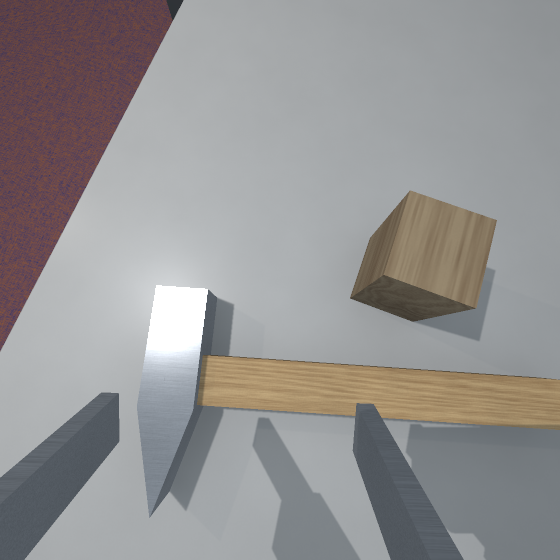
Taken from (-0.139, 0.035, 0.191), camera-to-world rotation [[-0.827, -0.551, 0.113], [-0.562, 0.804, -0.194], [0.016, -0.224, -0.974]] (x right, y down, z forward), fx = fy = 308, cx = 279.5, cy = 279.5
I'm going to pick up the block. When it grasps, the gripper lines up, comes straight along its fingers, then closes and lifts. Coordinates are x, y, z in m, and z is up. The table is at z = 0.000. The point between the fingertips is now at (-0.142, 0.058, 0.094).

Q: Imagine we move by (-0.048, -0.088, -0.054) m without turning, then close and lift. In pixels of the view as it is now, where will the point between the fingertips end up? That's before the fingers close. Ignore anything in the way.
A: (432, 297)

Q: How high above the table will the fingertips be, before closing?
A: 0.040 m

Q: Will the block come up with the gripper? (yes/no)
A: yes

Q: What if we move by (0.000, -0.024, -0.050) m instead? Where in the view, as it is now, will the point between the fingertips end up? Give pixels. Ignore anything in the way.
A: (280, 351)

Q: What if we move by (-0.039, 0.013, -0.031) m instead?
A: (312, 497)

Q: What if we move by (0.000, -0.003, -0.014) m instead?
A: (248, 403)

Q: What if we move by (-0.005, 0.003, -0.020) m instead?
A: (249, 424)

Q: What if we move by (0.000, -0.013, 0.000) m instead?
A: (262, 383)

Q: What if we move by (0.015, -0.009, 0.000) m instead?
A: (216, 364)
